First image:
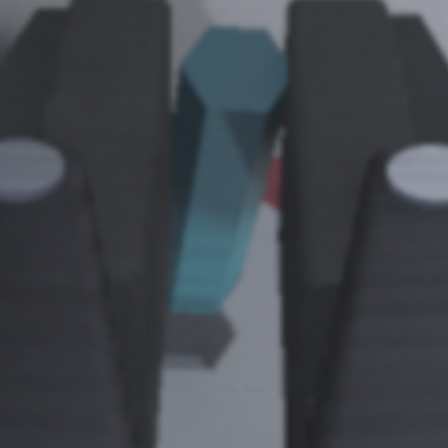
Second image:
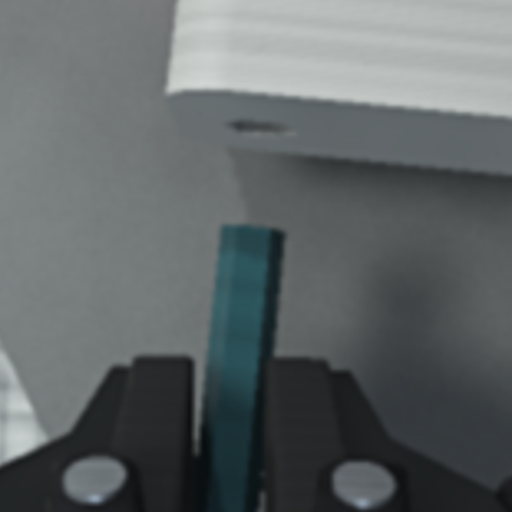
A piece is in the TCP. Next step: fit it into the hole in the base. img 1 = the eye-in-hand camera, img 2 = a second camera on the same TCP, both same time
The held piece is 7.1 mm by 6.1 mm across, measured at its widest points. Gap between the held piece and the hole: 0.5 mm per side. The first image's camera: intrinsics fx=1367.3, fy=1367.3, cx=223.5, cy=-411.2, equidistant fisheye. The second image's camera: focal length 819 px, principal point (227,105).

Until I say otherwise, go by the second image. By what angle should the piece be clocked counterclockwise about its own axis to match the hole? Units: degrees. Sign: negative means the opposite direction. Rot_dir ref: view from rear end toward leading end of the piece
0
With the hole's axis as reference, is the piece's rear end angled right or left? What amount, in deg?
0°
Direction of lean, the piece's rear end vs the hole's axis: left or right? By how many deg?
0°
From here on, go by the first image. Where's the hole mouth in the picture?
(188,330)
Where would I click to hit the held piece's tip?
(194,278)
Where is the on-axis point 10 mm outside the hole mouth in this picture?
(197,283)
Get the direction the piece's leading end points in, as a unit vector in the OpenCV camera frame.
[-0.10, 0.80, 0.59]
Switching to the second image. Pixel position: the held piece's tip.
(253,228)
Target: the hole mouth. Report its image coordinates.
(259,128)
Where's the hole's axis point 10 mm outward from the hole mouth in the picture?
(251,218)
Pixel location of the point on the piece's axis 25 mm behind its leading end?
(228,474)
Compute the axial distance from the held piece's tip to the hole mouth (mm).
11.0 mm
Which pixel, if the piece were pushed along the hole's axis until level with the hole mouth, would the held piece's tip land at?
(262,129)
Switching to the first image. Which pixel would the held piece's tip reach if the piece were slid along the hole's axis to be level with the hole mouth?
(185,330)
